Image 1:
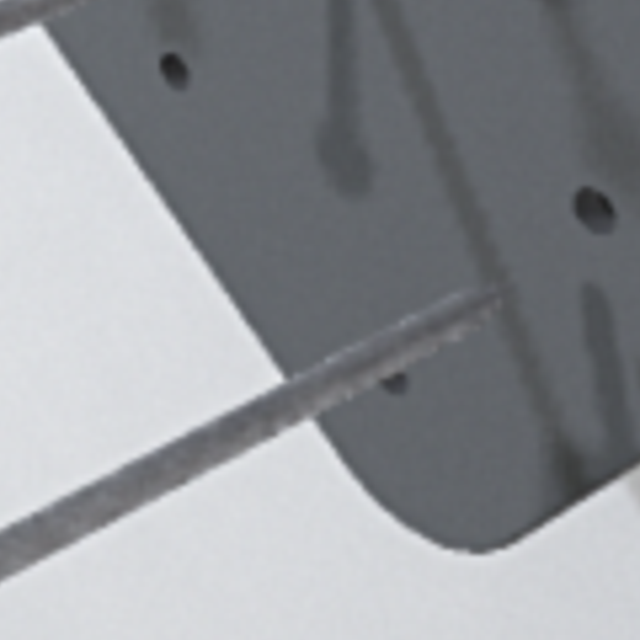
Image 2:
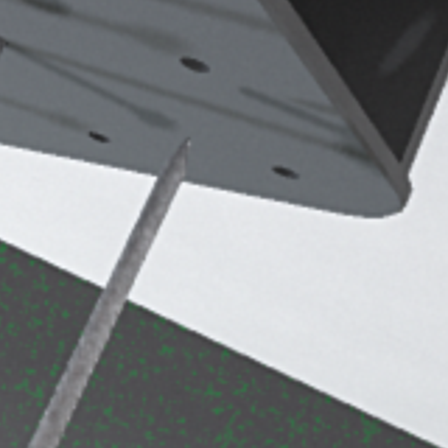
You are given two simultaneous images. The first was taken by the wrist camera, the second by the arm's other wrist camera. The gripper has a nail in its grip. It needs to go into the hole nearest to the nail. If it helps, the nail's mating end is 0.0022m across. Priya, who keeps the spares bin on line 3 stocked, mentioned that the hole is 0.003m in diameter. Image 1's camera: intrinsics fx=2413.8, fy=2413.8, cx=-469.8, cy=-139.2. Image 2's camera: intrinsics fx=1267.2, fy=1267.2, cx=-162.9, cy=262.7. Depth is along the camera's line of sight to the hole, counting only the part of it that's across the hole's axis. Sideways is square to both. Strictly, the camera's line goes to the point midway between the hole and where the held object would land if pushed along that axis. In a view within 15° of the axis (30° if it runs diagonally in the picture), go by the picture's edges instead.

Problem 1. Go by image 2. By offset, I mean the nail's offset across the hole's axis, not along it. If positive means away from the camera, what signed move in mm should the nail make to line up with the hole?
-0.9 mm

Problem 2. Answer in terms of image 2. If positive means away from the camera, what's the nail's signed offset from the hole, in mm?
+0.9 mm

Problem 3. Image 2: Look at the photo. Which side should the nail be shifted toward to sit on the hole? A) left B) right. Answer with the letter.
A

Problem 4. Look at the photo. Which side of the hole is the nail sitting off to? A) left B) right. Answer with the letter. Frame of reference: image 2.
B

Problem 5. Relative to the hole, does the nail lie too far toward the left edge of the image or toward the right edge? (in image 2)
It lies too far toward the right edge.

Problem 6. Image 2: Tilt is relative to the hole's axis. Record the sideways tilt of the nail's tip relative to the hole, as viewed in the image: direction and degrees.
Right, 2.1°

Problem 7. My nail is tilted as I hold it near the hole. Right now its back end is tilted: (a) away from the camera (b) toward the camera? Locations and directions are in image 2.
b

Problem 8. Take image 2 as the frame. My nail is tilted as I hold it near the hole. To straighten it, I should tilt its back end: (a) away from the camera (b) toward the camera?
a

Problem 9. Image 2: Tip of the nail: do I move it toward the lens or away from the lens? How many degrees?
Toward the lens, 4.3°
